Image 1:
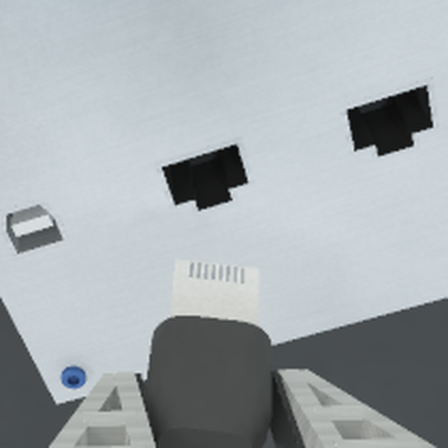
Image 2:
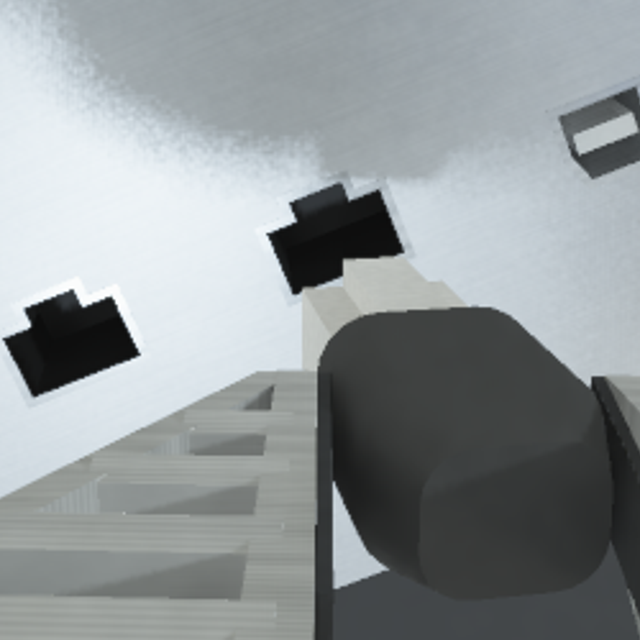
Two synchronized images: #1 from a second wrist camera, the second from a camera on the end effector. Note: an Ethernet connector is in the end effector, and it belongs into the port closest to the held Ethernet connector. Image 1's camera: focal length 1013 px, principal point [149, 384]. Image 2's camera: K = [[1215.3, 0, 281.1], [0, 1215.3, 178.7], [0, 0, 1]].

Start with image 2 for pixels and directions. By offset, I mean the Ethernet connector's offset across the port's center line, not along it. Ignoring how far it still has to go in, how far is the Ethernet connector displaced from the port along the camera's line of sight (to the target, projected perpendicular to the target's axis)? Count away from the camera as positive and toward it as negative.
-1.9 mm

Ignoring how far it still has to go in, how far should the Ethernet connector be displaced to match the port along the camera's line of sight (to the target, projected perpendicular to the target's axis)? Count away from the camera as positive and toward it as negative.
+1.9 mm
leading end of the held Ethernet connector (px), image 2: [371, 322]
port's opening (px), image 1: [205, 175]
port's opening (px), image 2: [335, 242]
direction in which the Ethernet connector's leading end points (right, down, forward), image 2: [-0.17, -0.21, 0.96]
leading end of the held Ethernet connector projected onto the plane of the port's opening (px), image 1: [199, 187]

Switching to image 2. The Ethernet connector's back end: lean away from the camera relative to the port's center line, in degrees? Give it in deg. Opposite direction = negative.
-1

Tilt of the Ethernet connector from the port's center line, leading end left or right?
left

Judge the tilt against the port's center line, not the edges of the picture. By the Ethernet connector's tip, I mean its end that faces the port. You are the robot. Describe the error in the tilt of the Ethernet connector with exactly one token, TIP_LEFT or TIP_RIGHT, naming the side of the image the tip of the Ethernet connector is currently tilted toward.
TIP_LEFT
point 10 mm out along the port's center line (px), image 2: [344, 277]
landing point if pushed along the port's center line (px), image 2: [343, 222]
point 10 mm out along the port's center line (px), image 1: [211, 207]

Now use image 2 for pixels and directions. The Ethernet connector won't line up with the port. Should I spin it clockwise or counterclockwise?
Spin it 22° counterclockwise.
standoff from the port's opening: 0.0264 m
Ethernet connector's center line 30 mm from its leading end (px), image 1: [204, 436]
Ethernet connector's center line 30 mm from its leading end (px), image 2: [496, 493]

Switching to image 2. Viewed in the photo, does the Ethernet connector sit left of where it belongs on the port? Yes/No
No

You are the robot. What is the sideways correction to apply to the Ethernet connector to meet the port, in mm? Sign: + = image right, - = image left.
-1.2 mm
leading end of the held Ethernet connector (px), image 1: [215, 281]
